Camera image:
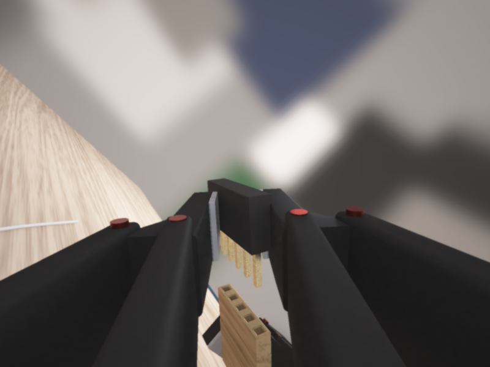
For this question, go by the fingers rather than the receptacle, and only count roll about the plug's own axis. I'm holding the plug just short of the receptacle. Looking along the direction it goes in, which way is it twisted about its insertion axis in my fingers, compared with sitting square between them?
Counterclockwise
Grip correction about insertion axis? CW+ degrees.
+25°
